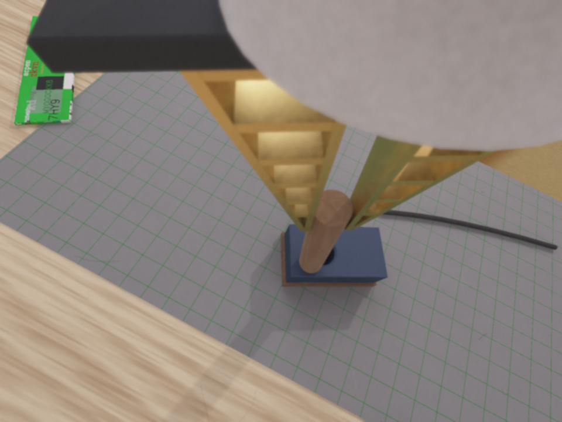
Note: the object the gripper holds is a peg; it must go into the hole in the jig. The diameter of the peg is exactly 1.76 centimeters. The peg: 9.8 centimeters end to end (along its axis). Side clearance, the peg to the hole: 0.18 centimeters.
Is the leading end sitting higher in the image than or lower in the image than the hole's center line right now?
Lower

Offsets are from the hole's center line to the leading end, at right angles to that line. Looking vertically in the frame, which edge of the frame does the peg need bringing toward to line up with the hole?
The top edge

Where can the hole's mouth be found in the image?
(322, 251)

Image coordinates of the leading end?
(310, 261)

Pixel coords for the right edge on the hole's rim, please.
(335, 252)

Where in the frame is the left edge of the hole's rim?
(308, 250)

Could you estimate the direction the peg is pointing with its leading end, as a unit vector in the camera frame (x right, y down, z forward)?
[0.00, 0.40, 0.92]

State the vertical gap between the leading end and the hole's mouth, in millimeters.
2.5 mm

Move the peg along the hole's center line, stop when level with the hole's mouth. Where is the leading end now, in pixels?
(310, 262)

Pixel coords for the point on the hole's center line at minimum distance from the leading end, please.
(323, 250)
